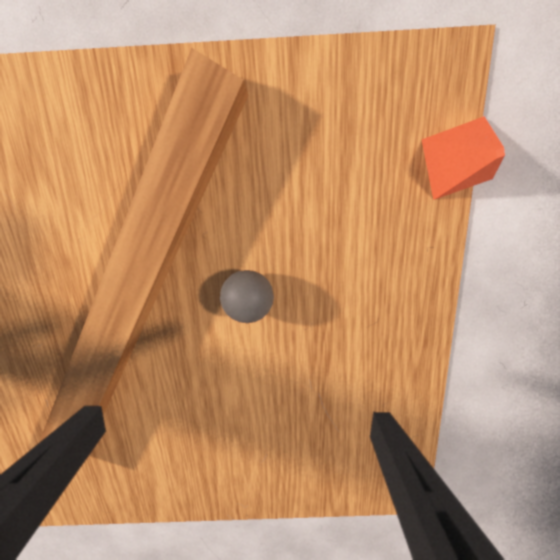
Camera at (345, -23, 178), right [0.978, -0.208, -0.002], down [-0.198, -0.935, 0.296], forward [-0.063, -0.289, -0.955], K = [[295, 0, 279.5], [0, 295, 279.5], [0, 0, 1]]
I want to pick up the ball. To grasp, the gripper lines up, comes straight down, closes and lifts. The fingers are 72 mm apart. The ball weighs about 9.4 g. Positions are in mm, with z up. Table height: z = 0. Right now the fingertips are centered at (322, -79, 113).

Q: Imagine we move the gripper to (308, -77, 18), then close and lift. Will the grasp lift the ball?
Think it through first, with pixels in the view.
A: Open fingertips: (173, 297) and (298, 300)
Their height above the table: 18 mm
Way in: clear.
The fingers overlap it by 13 mm from their tips.
Width at the pads: 30 mm
Once gripped, the pads press on it about 10° from head-on.
Weight: about 9.4 g
Center of mass: (247, 296), 0 mm horizontally from the middle of where it's gripped
The pads can hold that.
Answer: Yes
